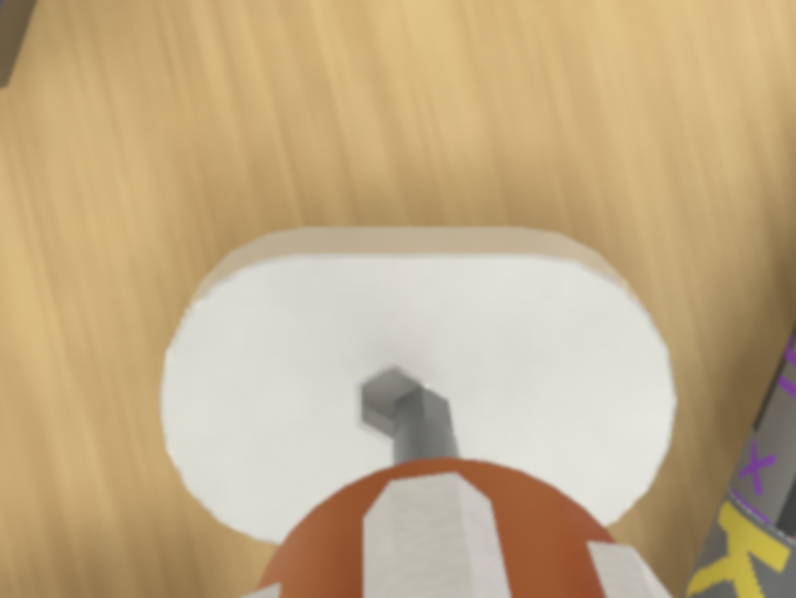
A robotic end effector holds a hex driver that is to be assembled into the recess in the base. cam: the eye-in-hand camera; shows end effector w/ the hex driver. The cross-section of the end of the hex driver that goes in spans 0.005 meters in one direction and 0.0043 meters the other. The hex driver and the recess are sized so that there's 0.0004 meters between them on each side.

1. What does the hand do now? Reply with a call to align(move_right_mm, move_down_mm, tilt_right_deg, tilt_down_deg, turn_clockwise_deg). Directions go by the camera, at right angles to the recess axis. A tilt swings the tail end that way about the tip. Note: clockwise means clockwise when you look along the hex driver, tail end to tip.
align(-2.3, 0.0, 0, 0, 0)

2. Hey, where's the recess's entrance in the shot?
x=392, y=404

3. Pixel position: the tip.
x=421, y=415

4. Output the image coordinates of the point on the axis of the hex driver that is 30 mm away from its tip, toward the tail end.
x=435, y=539

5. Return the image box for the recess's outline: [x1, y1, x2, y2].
[361, 371, 423, 438]

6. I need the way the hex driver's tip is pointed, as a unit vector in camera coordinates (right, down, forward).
[0.00, 0.02, 1.00]

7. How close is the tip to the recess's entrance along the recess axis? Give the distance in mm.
Can't tell exactly when looking along the axis: roughly 0 to 11 mm. A look from the side would help.

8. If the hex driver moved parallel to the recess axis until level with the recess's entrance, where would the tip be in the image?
x=420, y=404

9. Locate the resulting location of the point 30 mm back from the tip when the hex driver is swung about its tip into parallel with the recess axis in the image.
x=435, y=541

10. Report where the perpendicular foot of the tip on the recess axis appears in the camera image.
x=392, y=415

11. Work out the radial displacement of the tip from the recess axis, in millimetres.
2 mm
